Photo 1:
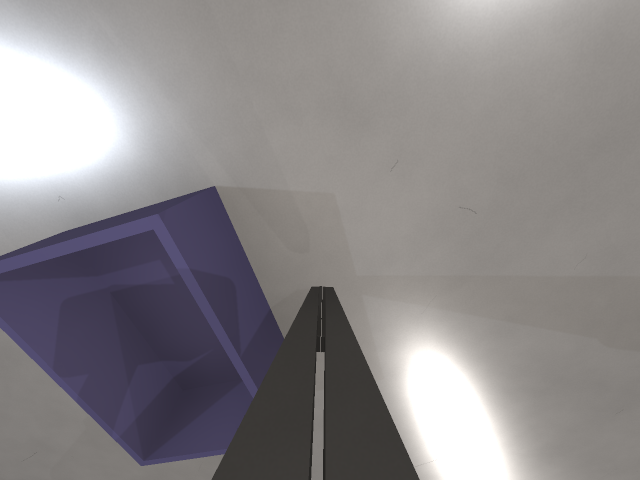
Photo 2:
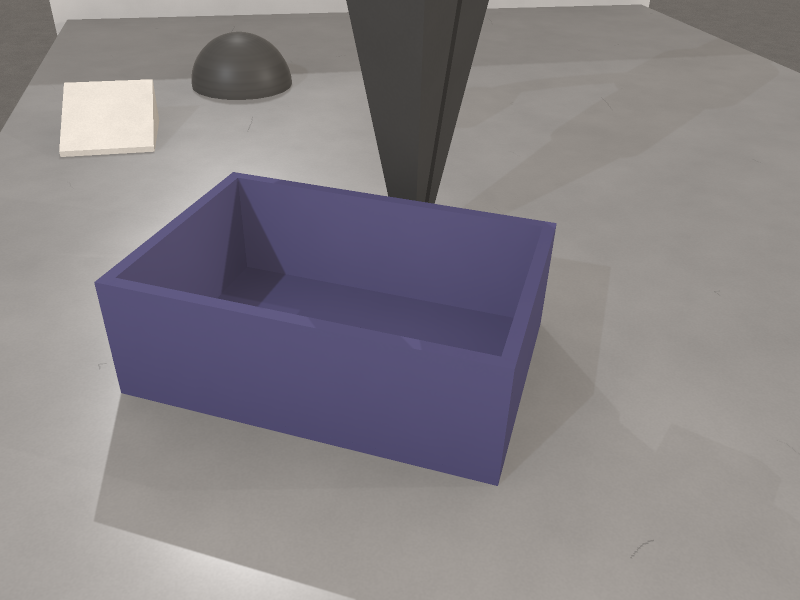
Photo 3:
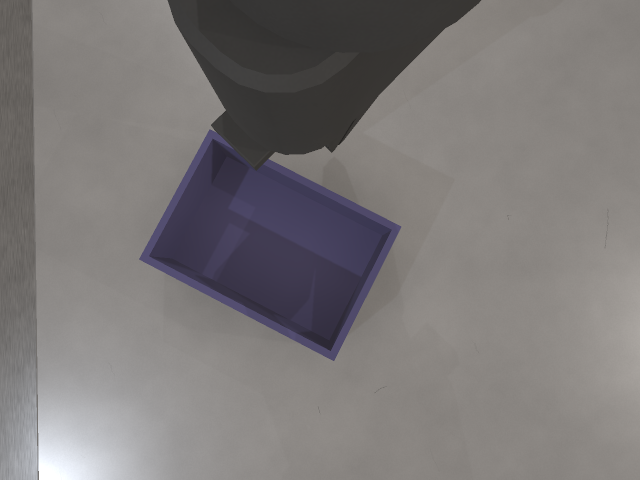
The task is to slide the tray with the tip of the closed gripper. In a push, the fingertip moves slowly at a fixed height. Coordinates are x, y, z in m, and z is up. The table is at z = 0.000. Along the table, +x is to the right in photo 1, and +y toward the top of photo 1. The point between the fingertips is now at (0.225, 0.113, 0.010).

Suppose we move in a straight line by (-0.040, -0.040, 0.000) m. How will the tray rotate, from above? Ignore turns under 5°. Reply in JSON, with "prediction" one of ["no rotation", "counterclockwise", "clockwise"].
{"prediction": "clockwise"}

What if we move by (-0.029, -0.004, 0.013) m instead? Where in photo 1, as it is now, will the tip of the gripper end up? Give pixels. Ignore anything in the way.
(254, 316)

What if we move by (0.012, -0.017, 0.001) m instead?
(346, 321)
